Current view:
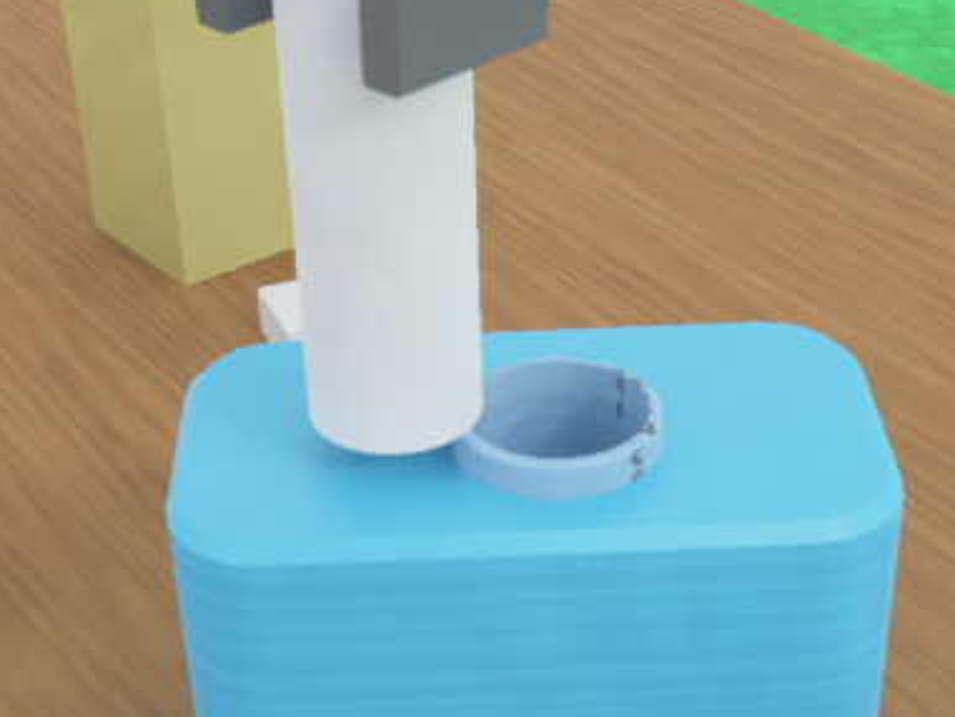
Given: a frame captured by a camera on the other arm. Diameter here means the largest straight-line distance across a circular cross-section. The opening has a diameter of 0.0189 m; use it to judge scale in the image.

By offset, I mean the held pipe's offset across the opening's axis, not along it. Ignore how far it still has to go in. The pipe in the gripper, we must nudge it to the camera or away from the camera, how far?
To the camera, 1.1 mm.
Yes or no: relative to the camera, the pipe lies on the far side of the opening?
Yes
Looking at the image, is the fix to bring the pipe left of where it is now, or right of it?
The fix is to bring it right.
